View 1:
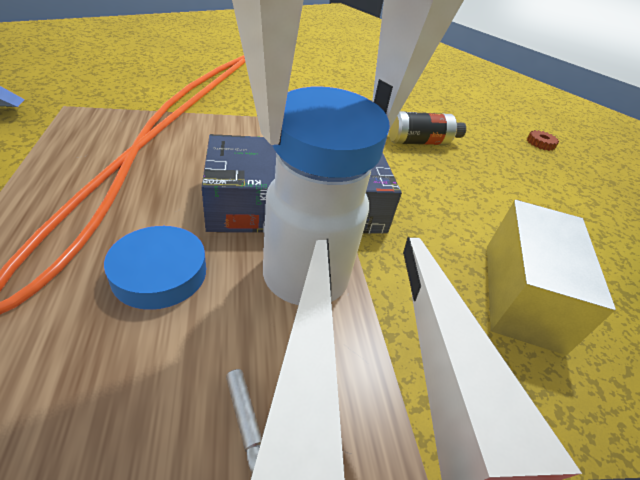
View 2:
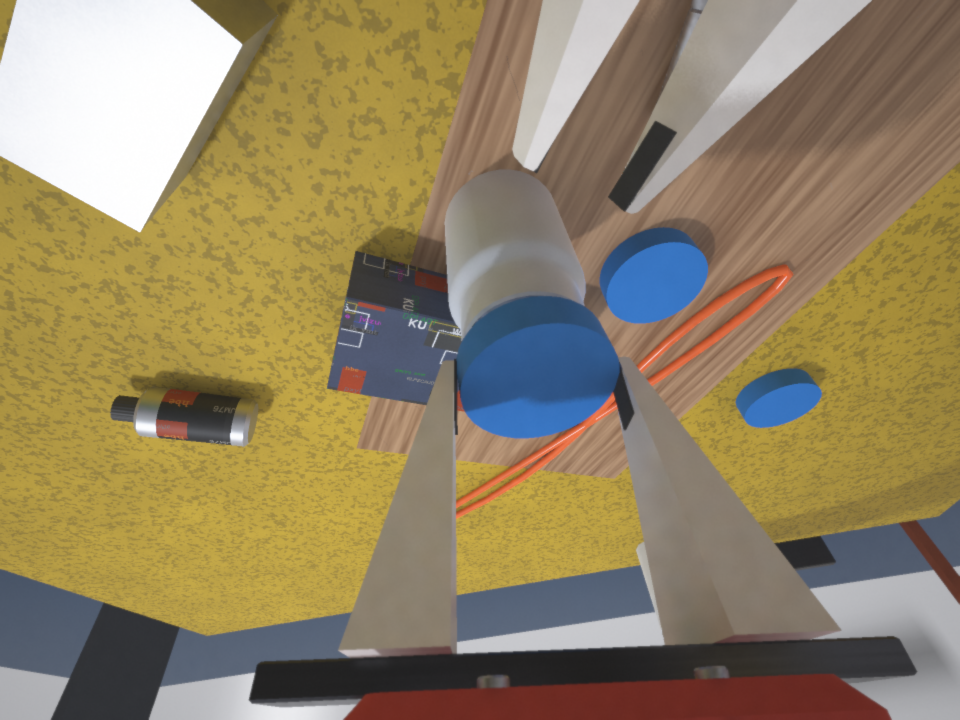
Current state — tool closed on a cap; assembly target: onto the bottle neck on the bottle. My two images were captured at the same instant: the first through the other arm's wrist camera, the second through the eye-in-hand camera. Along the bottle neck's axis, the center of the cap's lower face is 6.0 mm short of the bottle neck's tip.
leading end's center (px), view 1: (327, 142)
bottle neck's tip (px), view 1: (325, 155)
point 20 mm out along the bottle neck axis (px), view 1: (332, 109)
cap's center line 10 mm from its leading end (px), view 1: (330, 121)
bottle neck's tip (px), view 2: (527, 345)
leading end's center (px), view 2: (530, 358)
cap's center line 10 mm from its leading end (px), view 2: (538, 381)
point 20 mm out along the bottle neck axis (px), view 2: (538, 394)
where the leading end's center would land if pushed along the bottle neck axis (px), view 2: (527, 344)
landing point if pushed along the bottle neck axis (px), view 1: (325, 155)

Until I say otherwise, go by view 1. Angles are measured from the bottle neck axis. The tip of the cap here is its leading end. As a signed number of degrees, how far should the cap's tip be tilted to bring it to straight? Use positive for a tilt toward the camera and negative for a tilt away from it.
+5°

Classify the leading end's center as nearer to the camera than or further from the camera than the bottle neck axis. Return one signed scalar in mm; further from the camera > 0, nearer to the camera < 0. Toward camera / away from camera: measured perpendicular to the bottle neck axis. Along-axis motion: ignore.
-0.2

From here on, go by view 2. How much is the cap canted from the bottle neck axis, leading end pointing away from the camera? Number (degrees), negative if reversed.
3

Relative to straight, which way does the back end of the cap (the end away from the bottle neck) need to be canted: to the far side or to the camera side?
Far side
